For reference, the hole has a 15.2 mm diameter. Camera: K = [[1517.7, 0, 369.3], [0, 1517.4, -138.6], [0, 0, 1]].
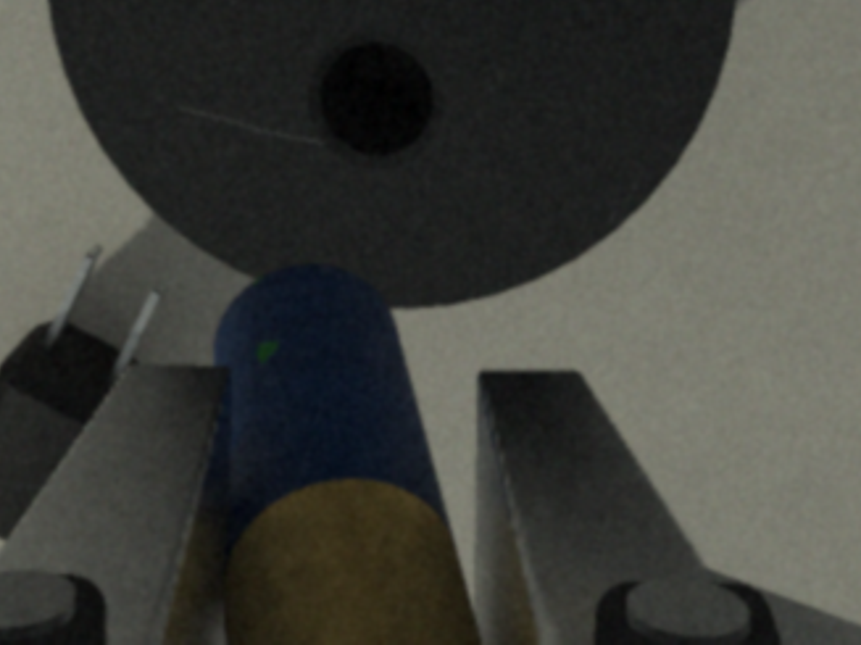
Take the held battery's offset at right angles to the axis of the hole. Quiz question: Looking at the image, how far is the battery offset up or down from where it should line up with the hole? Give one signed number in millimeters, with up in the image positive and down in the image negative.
-1 mm

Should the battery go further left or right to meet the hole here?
left

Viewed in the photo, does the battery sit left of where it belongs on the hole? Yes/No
No

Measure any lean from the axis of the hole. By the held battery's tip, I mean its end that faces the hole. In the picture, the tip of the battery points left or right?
left

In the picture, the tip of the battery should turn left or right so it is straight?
right

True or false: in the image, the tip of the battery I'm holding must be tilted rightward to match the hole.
True

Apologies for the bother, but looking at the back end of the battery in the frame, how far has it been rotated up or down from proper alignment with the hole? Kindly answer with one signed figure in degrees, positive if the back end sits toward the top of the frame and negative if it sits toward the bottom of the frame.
-10°
